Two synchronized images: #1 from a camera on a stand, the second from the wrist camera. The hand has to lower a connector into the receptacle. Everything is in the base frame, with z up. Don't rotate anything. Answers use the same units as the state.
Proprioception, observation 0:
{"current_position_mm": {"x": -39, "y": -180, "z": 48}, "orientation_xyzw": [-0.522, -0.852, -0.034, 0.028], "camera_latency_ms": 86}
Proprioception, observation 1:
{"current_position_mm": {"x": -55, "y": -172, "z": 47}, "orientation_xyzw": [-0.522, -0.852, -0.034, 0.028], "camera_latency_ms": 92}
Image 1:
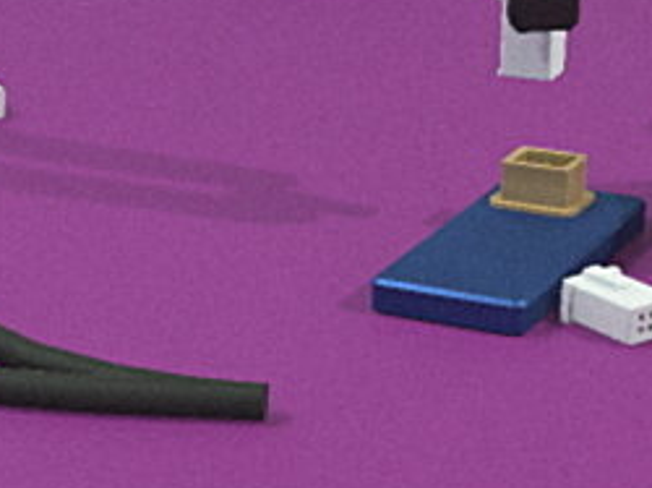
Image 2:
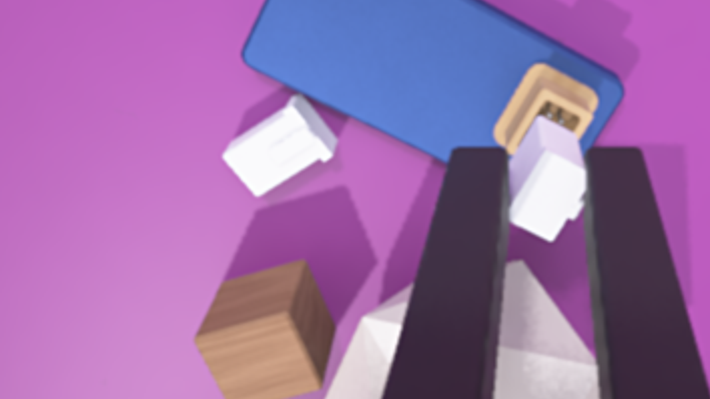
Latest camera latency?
92 ms
